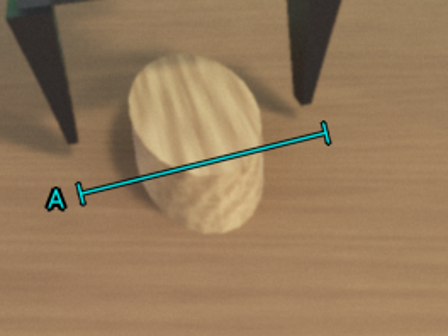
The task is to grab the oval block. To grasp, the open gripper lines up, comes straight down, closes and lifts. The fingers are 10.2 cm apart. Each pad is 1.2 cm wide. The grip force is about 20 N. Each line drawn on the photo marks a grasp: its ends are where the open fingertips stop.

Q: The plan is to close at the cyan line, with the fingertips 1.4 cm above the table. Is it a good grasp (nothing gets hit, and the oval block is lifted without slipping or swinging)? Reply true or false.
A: true
